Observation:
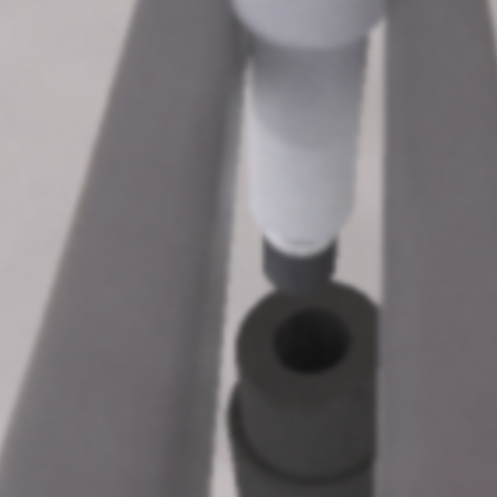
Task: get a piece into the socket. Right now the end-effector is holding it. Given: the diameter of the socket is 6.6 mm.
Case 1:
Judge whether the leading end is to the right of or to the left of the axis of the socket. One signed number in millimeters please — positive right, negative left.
0
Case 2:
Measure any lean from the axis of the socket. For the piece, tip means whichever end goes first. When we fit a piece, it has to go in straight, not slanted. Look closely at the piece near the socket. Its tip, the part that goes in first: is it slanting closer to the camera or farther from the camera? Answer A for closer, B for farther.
B
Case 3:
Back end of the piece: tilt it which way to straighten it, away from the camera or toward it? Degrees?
Away from the camera, 3°
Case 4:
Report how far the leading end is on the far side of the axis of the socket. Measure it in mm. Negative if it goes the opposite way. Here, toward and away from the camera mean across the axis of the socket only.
-3
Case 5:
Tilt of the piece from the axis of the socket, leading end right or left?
left
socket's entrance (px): (312, 340)
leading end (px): (299, 266)
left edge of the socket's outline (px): (273, 346)
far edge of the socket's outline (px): (308, 308)
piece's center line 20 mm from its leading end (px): (306, 99)
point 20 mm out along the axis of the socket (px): (296, 186)
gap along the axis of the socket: 15 mm
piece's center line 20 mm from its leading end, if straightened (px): (281, 91)
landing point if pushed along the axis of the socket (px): (310, 375)
